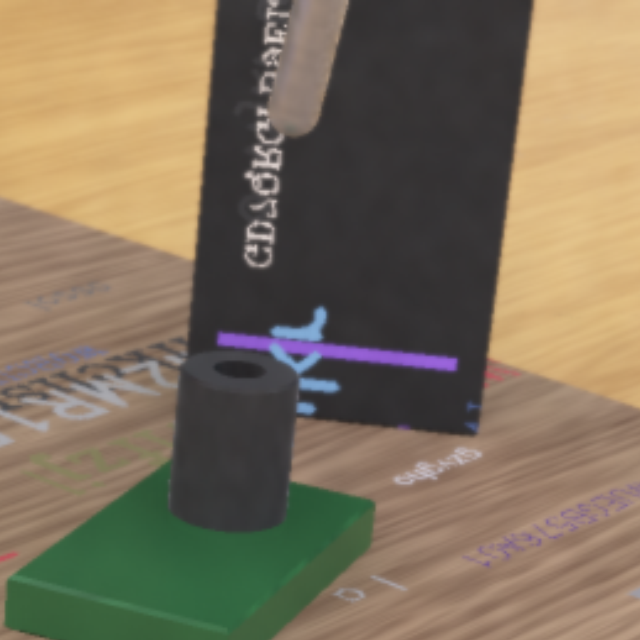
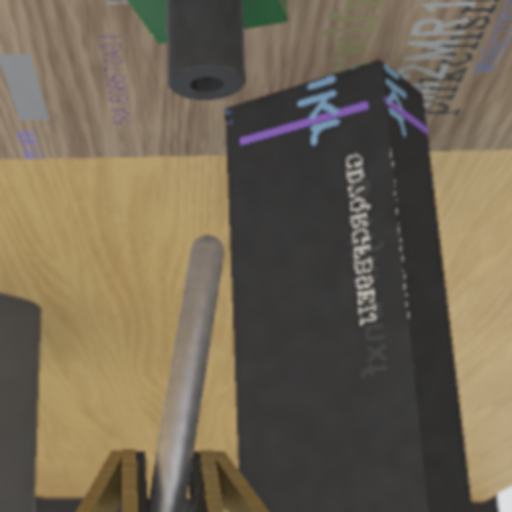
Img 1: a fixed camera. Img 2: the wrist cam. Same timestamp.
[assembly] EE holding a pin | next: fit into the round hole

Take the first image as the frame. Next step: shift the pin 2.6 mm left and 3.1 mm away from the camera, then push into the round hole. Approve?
Not yet. That move goes the wrong way. Swing the pin's tail end 8.0° left and 6.4° away from the camera, pivoting on its tip. Move the pin 2.6 mm left and 3.1 mm towards the camera. Then guide it straight in.
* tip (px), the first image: (287, 134)
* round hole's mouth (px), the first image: (240, 369)
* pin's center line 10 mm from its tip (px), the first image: (310, 41)
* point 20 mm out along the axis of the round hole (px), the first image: (257, 182)
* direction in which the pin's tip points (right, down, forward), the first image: [-0.23, 0.83, 0.51]
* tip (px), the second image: (209, 236)
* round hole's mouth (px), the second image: (206, 84)
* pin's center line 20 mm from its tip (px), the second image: (189, 361)
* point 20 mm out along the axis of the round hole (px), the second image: (210, 199)
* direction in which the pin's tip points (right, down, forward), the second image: [0.20, -0.90, 0.39]
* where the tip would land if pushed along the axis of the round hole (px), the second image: (205, 95)
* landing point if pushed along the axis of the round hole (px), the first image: (265, 362)

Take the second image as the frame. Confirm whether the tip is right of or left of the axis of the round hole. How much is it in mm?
0.2 mm left

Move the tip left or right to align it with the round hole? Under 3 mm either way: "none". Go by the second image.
none
